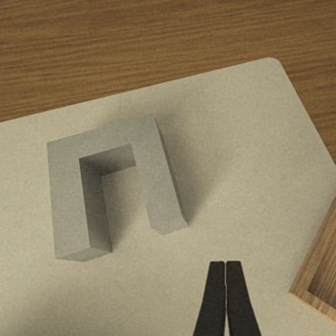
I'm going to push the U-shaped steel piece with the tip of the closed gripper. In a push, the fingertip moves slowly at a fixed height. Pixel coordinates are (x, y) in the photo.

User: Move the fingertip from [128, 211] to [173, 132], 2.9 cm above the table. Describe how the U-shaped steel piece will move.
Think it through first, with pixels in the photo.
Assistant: In the photo, it goes mostly up.
The center of mass is at [118, 178]. Projected to the push's height, it's at [112, 173].
The push's line passes right of the center of mass.
Pushing up, right of the center of mass, turns it counterclockwise.
Answer: It slides, and turns counterclockwise by about 50° (seen from above).
